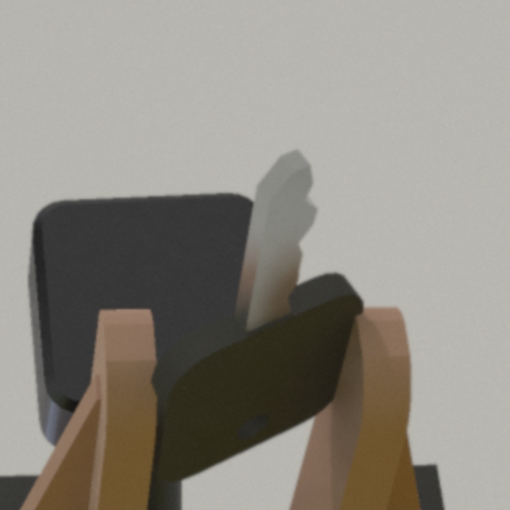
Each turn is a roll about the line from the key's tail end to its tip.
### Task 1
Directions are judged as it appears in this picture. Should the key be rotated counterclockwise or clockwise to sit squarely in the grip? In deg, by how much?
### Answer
clockwise, 27°

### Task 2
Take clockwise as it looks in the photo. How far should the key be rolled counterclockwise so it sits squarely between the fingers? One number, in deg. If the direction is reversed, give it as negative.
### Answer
-27

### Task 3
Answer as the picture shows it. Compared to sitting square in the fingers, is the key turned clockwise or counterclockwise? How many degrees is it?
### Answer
counterclockwise, 27°
